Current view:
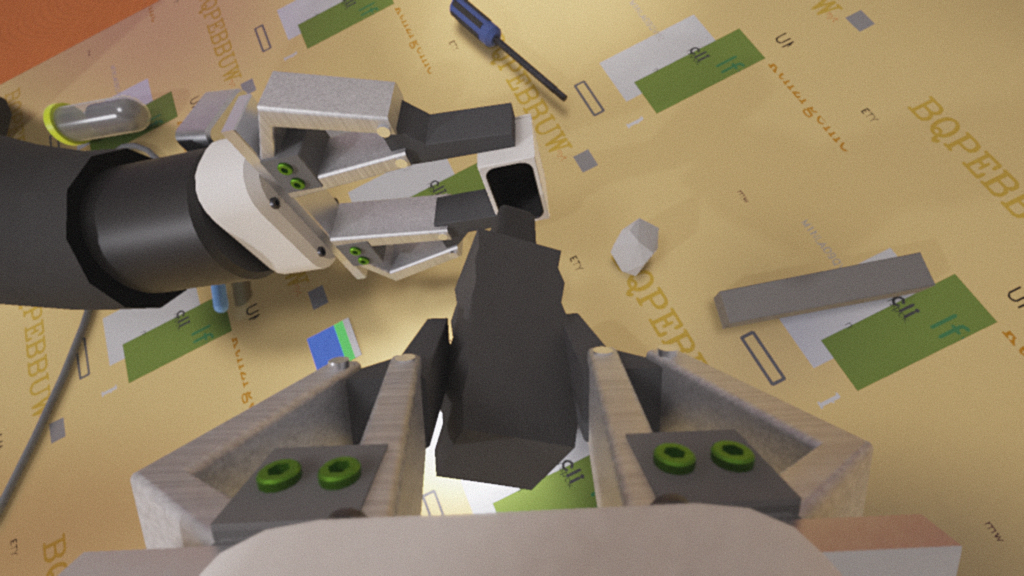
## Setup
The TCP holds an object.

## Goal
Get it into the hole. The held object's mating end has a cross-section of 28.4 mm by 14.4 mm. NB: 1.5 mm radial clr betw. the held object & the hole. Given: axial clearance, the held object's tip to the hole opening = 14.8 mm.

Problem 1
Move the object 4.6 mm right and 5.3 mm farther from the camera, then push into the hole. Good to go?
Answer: Not yet. That move goes the wrong way. Swing the object's back end 2 deg right and 12 deg farther from the camera, pivoting on its tip. Roll it 32 deg counterclockwise, as seen from its back end. Shift the object 4.6 mm right and 5.3 mm closer to the camera. Then guide it straight in.
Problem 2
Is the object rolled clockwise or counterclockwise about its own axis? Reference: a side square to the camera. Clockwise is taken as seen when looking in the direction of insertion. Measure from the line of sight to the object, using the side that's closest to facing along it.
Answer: clockwise
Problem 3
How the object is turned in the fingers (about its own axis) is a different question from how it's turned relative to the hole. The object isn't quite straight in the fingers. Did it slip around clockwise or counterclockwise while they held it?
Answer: It slipped around clockwise, 20 degrees.
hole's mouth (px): [516, 195]
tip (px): [506, 232]
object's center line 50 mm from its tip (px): [504, 332]
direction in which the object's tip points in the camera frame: [0.01, -0.72, 0.70]
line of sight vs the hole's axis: 46 deg
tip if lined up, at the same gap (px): [518, 223]
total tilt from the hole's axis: 12 deg
